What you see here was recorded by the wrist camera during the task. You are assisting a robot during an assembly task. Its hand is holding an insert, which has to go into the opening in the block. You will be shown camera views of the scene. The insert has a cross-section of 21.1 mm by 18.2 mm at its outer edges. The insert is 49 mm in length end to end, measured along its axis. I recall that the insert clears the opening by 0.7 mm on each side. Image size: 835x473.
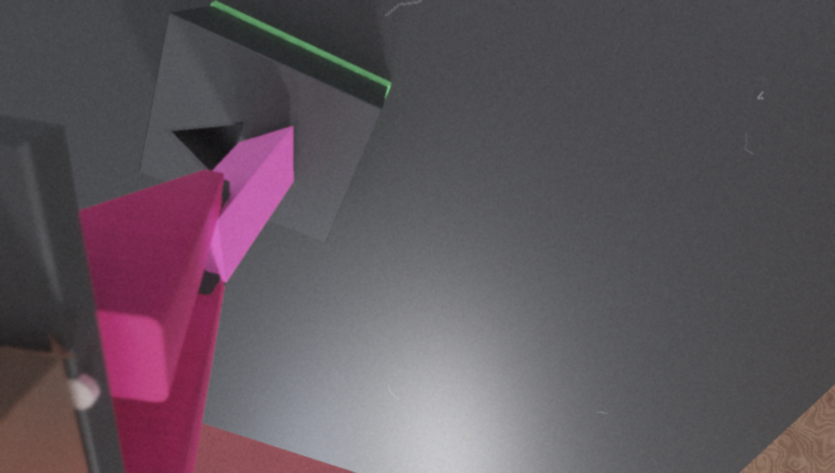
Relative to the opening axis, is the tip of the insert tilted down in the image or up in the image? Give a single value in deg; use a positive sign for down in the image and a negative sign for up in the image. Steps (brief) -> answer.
Tip at [275, 150]
30 mm back along its center line: [233, 203]
If it were straight, that would be at [246, 186]
The difference has a component of 18.0 px down in the image
At about 3.41 px/mm, that's 18.0 / 3.41 = 5.3 mm
Its tail end leans asin(5.3 / 30) = 10° that way, so its tip points up in the image
Answer: -10
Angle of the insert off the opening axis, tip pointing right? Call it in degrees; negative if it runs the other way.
9
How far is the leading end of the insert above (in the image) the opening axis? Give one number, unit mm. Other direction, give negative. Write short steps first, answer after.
Tip at [275, 150], opening at [210, 148]
Gap along the axis ≈ 3.1 mm
Pushed straight in, it lands at [277, 147]
Its miss has a component of 0.7 px up in the image
Scale that way ≈ 2.96 px/mm
Offset = 0.7 / 2.96 = 0.2 mm
Answer: 0.2
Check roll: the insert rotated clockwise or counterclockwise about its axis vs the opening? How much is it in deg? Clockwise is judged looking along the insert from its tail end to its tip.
14° counterclockwise
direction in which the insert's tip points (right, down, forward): [0.16, -0.62, 0.77]
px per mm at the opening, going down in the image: 3.0
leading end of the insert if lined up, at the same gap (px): [207, 151]
